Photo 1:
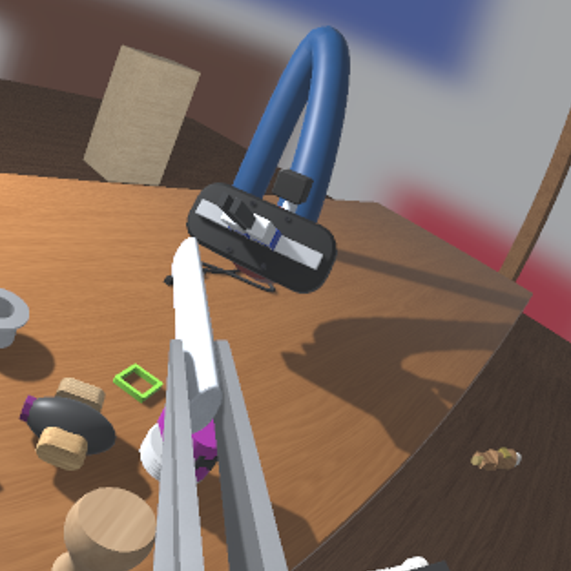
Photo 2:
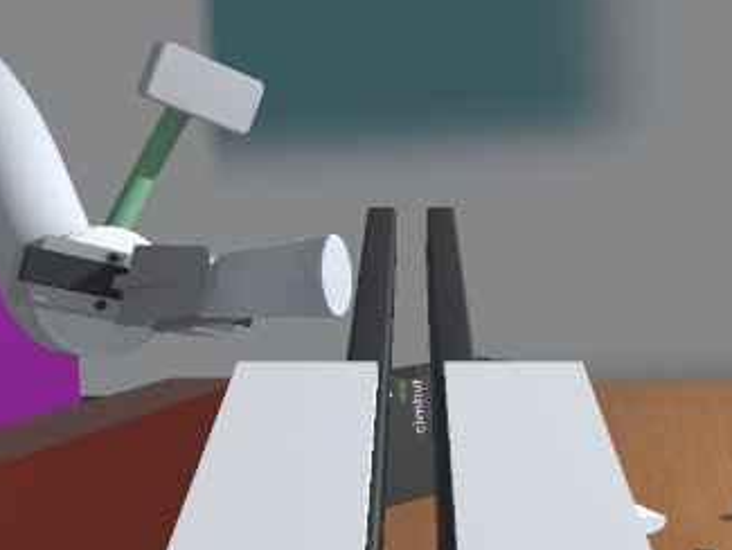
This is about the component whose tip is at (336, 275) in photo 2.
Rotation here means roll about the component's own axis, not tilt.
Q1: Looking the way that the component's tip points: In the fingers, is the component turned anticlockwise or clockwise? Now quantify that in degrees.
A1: 17° clockwise
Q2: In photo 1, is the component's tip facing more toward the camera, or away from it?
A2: Away
